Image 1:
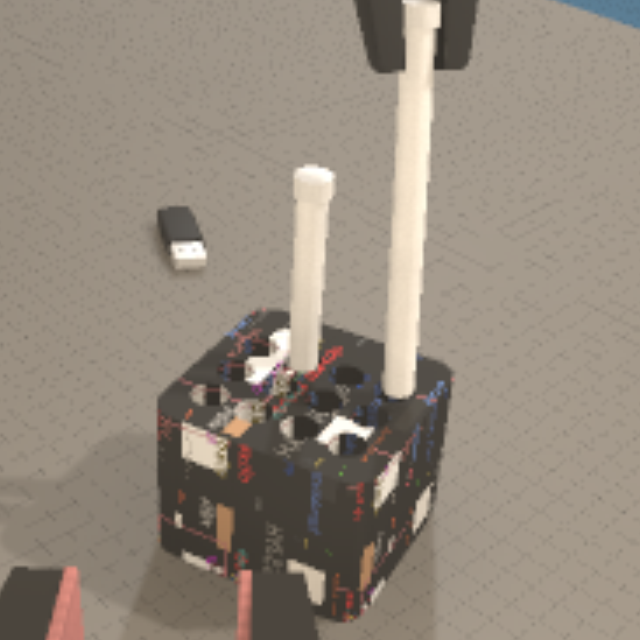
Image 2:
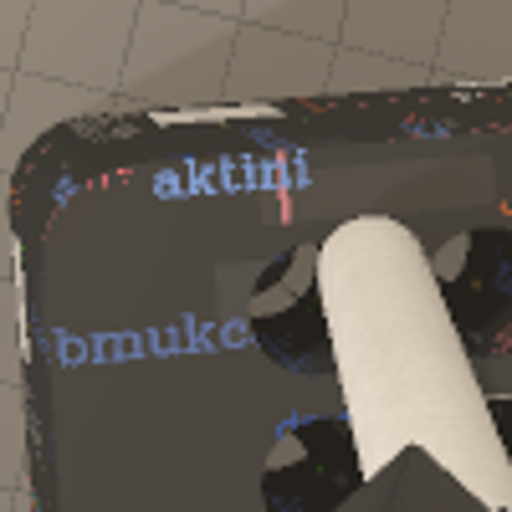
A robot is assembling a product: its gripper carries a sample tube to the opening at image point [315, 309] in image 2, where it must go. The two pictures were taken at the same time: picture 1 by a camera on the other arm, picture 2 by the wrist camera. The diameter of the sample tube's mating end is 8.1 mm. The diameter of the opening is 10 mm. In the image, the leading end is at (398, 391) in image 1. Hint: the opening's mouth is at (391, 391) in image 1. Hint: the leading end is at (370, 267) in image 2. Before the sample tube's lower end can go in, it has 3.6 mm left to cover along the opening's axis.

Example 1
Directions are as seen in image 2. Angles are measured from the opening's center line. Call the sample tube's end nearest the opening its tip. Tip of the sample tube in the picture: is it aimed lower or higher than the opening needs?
higher

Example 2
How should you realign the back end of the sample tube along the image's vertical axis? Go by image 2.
Tilt it up

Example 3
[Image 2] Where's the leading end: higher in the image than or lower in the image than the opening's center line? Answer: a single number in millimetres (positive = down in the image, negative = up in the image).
-4

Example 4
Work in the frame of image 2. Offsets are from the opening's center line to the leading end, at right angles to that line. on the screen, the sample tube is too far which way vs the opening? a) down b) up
b
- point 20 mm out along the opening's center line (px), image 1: (398, 328)
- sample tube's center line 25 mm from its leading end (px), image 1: (403, 303)
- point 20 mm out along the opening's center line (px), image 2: (359, 349)
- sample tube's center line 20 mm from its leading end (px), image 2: (391, 331)
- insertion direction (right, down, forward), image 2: [-0.24, -0.06, 0.97]
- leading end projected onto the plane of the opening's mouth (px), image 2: (362, 261)
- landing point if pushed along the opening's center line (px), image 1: (397, 402)
